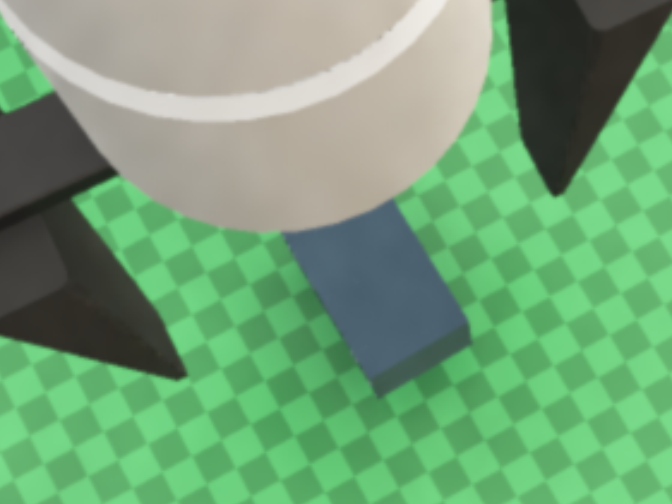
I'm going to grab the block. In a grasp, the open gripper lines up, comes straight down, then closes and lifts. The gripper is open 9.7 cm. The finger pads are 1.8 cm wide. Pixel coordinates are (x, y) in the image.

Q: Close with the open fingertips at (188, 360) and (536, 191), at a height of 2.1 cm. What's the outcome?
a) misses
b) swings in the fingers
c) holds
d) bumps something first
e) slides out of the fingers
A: c
